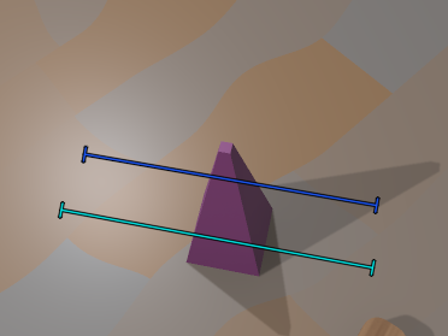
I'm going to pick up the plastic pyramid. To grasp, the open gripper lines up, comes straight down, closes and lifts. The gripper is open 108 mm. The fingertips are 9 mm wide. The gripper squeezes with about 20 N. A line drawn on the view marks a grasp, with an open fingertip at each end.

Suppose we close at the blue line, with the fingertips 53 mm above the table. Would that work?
Yes.
